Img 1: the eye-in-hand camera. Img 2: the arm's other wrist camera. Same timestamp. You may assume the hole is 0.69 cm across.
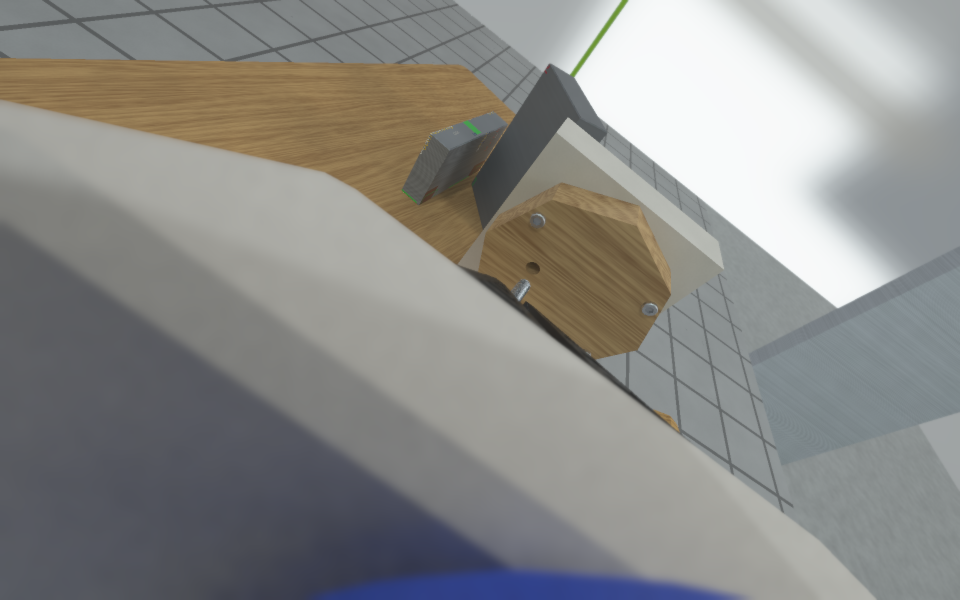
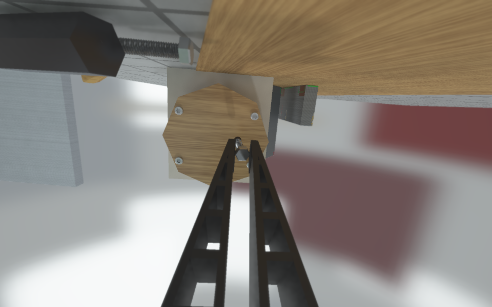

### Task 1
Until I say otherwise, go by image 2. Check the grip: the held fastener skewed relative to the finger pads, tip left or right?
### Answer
Left

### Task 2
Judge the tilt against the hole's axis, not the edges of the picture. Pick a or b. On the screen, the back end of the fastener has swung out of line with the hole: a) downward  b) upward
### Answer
a

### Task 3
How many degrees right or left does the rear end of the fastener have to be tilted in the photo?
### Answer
7.1° left.

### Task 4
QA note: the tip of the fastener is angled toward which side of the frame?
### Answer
Left
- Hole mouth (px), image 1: (532, 268)
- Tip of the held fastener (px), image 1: (524, 285)
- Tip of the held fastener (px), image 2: (237, 141)
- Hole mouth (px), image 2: (237, 140)
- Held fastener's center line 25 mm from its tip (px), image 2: (242, 153)
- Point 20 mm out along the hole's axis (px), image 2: (237, 145)
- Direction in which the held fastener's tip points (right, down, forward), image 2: [-0.16, -0.37, 0.92]
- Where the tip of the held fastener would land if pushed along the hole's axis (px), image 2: (237, 139)
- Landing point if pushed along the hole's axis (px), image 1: (531, 270)
